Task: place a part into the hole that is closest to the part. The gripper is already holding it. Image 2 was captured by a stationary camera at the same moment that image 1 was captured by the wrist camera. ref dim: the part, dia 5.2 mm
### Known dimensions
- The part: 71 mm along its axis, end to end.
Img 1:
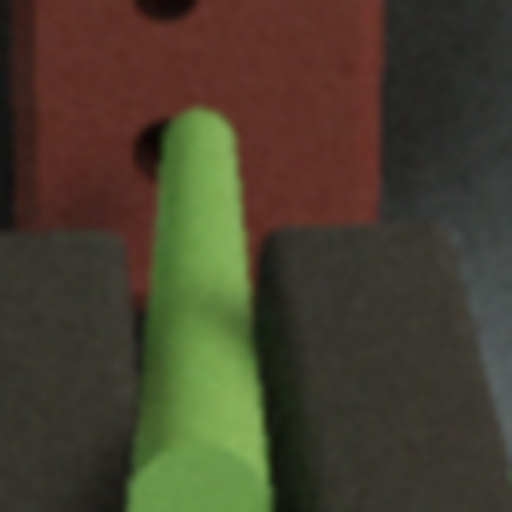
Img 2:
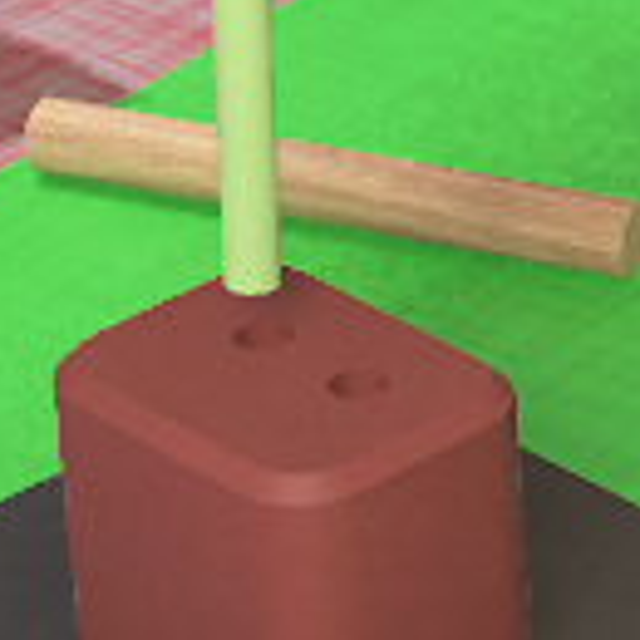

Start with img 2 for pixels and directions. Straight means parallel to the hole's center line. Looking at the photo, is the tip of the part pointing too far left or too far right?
It's pointing too far left.
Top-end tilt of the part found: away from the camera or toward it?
The top end is tilted 2.2° away from the camera.
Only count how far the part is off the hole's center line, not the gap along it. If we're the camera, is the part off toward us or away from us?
toward us
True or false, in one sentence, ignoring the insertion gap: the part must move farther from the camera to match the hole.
True, it must move farther from the camera.
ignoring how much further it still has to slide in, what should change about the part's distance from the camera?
make it farther
